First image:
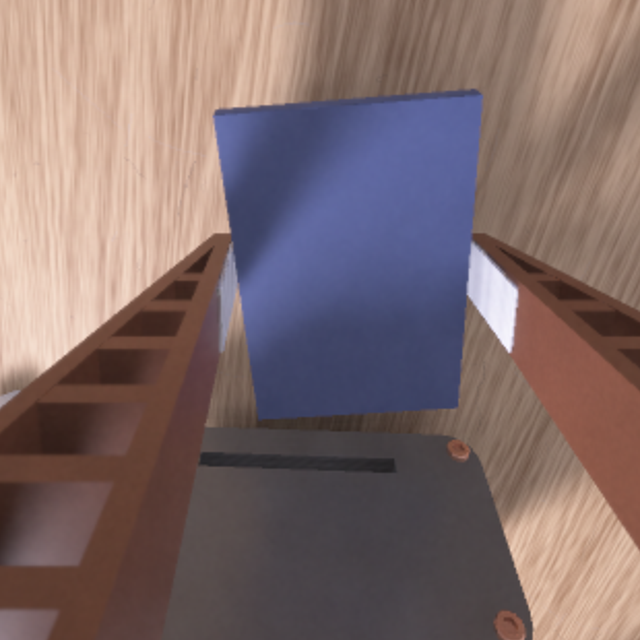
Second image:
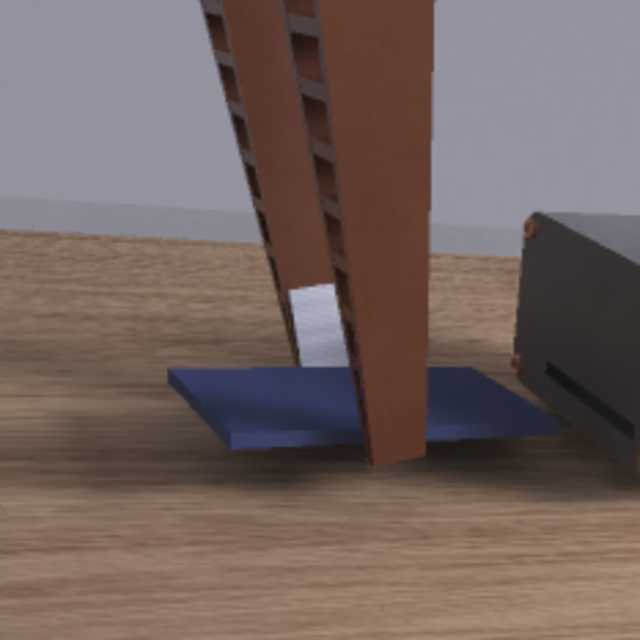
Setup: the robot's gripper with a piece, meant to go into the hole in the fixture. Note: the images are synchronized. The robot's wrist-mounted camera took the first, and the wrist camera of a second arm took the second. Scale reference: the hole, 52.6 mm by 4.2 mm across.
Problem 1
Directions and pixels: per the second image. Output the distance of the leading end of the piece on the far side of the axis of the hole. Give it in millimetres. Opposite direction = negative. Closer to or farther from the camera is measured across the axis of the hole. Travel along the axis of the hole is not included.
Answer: 16.5
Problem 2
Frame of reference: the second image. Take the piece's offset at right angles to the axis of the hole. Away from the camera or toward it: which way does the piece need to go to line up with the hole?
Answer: toward
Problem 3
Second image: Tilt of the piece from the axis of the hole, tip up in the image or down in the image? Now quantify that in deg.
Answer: down, 1 deg
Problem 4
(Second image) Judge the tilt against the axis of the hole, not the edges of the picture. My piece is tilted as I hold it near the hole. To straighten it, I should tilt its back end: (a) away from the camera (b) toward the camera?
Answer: a
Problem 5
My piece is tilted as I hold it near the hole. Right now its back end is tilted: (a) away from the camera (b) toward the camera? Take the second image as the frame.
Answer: b
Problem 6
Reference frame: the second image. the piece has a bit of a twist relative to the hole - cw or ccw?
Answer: ccw
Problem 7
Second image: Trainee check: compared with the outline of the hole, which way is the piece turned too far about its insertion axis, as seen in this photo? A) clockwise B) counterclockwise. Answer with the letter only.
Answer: B
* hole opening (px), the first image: (297, 462)
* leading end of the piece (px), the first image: (356, 408)
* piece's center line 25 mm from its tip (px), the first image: (354, 336)
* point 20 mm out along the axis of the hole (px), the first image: (296, 406)
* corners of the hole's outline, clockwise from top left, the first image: (201, 451), (394, 458), (397, 473), (198, 465)
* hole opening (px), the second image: (587, 398)
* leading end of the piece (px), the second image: (513, 398)
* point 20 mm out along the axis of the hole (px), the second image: (520, 402)
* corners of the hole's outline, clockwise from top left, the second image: (546, 360), (635, 426), (633, 441), (545, 374)
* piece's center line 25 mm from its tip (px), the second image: (430, 400)
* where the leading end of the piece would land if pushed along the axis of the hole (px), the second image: (560, 396)
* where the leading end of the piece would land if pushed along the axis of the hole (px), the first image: (354, 447)
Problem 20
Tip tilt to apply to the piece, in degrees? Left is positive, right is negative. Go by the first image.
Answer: +4°
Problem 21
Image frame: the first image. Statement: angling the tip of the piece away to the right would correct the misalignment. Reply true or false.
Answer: false
